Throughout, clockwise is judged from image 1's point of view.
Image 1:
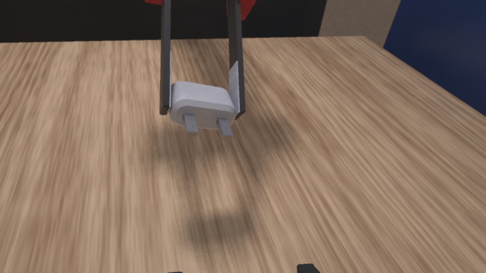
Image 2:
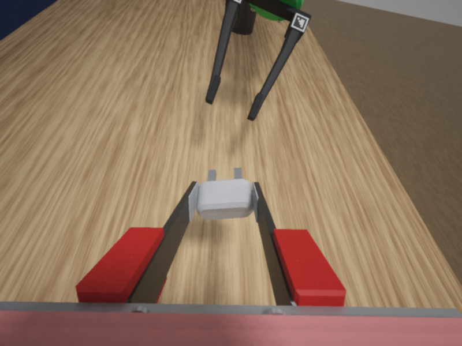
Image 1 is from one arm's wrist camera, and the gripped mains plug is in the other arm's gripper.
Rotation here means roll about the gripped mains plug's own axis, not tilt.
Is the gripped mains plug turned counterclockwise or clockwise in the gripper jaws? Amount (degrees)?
5 degrees clockwise
